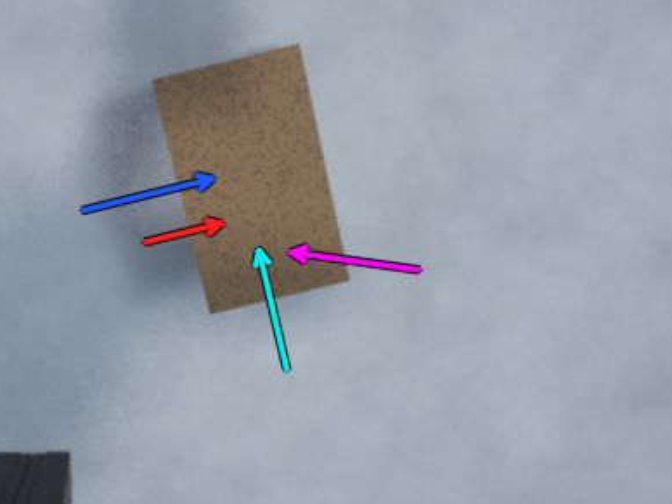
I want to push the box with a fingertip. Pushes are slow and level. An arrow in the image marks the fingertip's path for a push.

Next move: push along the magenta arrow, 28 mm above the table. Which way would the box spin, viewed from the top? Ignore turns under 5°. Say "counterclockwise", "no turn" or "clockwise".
clockwise
